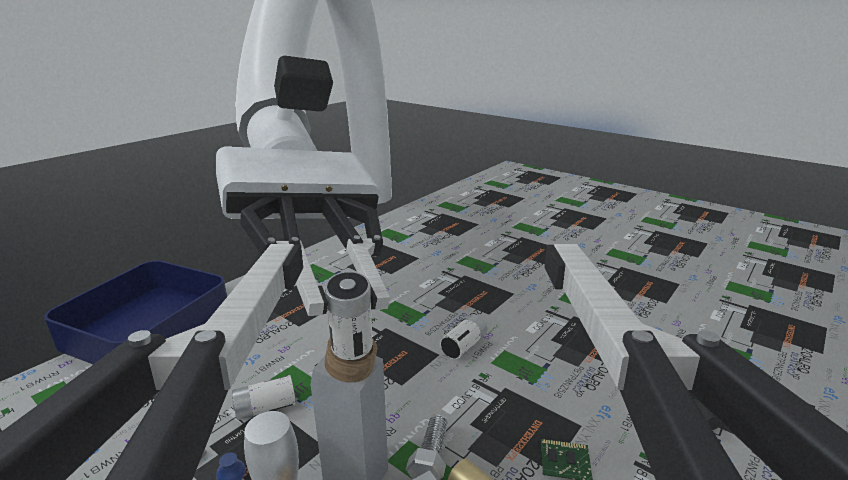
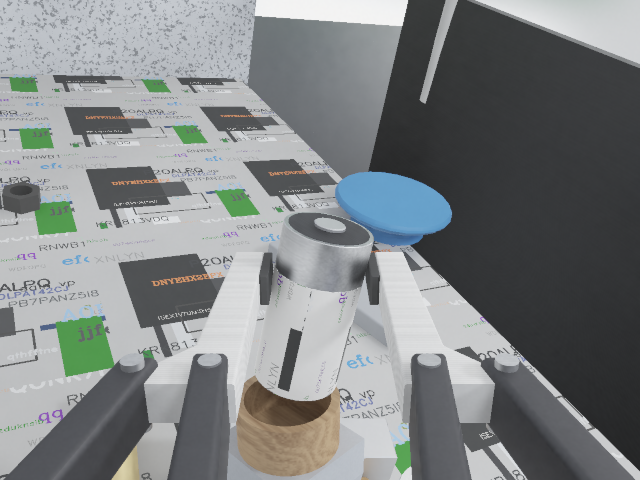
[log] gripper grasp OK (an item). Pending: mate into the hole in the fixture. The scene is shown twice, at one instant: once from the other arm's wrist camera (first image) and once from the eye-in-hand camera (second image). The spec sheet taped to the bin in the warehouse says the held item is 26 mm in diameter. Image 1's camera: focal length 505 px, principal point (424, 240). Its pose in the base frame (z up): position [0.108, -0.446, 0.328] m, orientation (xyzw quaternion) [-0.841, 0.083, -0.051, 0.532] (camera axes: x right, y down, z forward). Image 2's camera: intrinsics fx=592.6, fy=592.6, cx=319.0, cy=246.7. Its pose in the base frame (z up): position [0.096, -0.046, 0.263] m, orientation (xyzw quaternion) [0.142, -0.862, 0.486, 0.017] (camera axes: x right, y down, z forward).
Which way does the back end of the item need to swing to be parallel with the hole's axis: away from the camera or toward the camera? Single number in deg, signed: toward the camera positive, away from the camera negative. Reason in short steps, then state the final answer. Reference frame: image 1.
If it were straight, the item would be seen about 47° from end-on
It's seen about 42° from end-on
Its back end leans 47 - 42 = 5° toward the camera, so its tip points away from the camera
So: -5

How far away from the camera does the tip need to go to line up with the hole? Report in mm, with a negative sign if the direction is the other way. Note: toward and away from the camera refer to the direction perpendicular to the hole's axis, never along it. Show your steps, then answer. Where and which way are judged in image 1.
Image 1: tip at (351, 344), hole at (352, 346)
Image 2: tip at (295, 375), hole at (287, 397)
Let g be the gap along the axis, d the offset away from image 1's camera, and s the offset to the right in image 1
s ≈ -0.6 mm
In image 1 it looks 0.9 mm out along the axis: 0.73 g + 0.68 d = 0.9
In image 2 it looks 6.5 mm out along the axis: 0.8 g - 0.53 d + 0.28 s = 6.5
Solving: g = 5.4 mm, d = -4.5 mm
So: 4.5
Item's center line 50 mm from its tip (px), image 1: (347, 285)
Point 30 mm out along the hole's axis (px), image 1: (359, 310)
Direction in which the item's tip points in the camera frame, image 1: [-0.03, 0.81, 0.59]
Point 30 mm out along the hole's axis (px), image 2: (285, 312)
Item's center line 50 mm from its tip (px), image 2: (329, 227)
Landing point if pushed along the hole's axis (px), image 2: (295, 390)
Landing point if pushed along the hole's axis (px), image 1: (350, 350)
